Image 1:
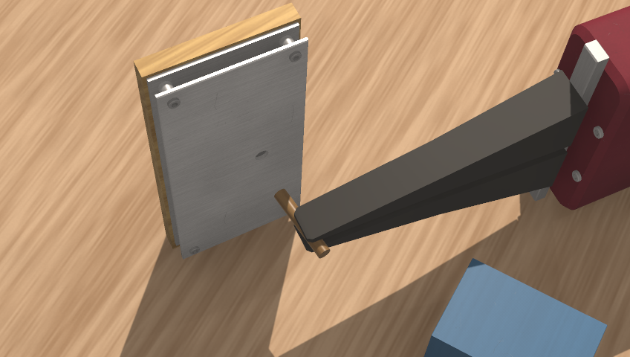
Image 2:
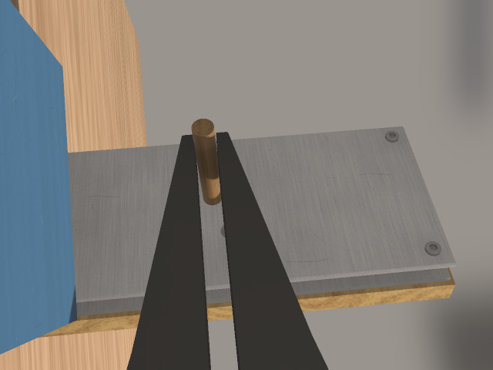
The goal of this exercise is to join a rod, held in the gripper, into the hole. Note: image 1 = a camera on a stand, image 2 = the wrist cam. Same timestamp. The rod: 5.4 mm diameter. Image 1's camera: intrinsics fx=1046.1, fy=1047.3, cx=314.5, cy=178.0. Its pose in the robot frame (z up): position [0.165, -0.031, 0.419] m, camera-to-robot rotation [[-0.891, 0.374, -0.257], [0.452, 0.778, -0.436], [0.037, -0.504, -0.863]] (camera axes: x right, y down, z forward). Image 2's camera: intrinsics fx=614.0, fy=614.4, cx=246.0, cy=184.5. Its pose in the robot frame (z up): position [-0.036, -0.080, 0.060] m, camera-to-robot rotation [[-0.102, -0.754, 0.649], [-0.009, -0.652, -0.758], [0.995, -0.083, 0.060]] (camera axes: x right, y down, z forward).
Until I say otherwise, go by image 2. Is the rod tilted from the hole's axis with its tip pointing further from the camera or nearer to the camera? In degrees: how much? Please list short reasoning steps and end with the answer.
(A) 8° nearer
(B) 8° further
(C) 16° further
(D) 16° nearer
If it were straight, the rod would be seen about 40° from end-on
It's seen about 32° from end-on
Its back end leans 40 - 32 = 8° nearer to the camera, so its tip points further from the camera
Answer: B
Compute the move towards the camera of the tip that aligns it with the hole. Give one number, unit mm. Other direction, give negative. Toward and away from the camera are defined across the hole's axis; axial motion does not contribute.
-0.1
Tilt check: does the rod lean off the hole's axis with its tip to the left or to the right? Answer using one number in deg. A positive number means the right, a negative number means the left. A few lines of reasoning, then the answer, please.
Tip at [212, 197]
30 mm back along its center line: [203, 130]
If it were straight, that would be at [206, 117]
The difference has a component of 3.9 px to the left
At about 4.18 px/mm, that's 3.9 / 4.18 = 0.9 mm
Its back end leans asin(0.9 / 30) = 2° that way, so its tip points to the right
Answer: 2
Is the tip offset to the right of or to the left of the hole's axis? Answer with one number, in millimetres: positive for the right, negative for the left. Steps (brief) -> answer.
Tip at [212, 197], hole at [230, 230]
Gap along the axis ≈ 16.4 mm
Pushed straight in, it lands at [215, 231]
Its miss has a component of 14.7 px to the left
Scale that way ≈ 3.35 px/mm
Offset = 14.7 / 3.35 = 4.4 mm
Answer: -4.4
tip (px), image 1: [279, 193]
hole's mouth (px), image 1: [261, 155]
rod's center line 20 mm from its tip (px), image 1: [308, 231]
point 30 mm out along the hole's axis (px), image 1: [295, 215]
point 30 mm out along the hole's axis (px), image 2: [226, 162]
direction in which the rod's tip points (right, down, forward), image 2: [0.03, 0.54, 0.84]
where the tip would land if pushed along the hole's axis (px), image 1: [261, 161]
